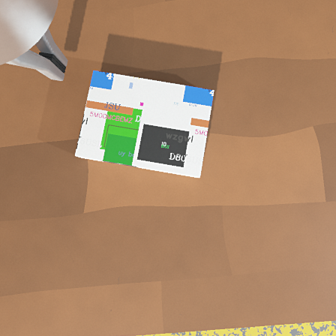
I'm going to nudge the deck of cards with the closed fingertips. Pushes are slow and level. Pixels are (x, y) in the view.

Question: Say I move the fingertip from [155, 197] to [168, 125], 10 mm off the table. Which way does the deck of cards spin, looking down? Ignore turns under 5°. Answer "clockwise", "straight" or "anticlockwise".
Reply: anticlockwise
